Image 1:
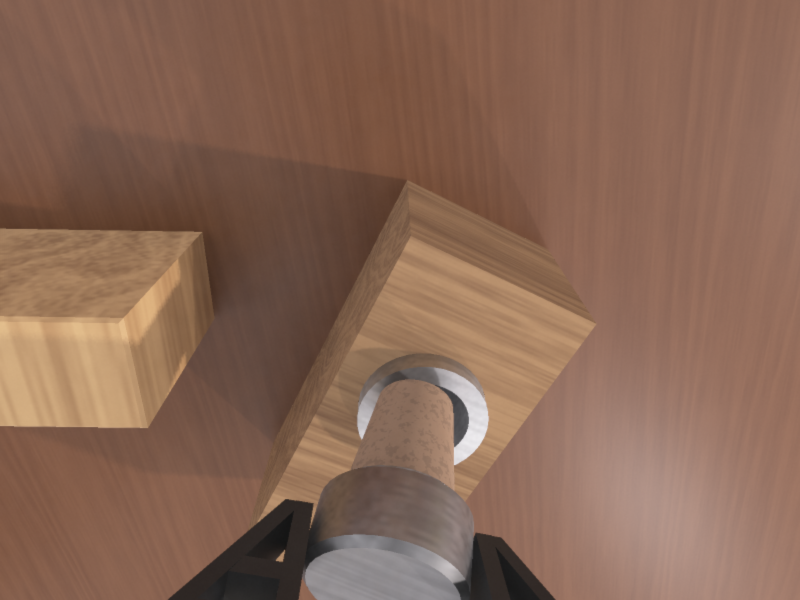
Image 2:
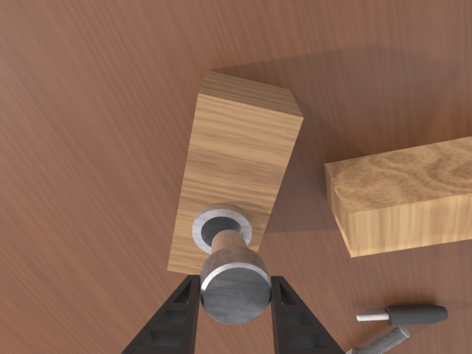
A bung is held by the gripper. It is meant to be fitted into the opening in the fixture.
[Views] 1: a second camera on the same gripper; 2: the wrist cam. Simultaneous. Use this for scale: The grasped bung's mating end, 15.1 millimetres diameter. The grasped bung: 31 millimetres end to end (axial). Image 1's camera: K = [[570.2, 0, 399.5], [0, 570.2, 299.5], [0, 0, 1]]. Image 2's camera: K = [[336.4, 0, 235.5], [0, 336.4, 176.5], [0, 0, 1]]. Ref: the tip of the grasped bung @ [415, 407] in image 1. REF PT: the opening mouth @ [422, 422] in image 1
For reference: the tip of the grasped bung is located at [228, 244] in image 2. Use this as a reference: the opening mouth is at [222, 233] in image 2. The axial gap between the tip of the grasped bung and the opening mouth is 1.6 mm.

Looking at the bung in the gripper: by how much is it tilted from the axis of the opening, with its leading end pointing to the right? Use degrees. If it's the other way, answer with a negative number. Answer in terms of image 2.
-6

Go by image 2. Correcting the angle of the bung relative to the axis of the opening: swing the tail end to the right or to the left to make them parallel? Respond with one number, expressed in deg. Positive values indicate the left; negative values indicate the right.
6

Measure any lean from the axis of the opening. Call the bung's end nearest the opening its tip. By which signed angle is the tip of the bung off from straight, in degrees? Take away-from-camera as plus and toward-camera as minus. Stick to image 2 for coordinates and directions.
+12°

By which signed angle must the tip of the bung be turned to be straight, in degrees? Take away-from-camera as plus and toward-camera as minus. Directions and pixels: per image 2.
-12°

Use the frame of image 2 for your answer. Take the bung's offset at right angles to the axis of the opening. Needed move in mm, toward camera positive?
3.8 mm

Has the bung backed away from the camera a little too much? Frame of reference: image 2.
Yes

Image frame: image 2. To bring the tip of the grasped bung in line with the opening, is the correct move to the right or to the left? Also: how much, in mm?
2.6 mm left

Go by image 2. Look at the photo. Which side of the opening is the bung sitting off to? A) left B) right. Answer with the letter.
B
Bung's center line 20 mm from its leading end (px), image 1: [395, 515]
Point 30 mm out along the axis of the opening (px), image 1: [432, 577]
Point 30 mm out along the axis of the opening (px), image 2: [217, 298]
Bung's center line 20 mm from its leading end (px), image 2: [233, 275]
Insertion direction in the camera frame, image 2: [0.01, -0.49, 0.87]
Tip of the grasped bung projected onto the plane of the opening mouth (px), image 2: [228, 241]
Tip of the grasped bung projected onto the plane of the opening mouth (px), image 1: [414, 401]

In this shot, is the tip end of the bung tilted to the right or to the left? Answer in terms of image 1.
It's tilted to the right.

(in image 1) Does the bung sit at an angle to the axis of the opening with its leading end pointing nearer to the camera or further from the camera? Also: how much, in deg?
10 degrees nearer

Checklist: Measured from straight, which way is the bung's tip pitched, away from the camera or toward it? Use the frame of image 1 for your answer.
The tip is pitched 10° toward the camera.
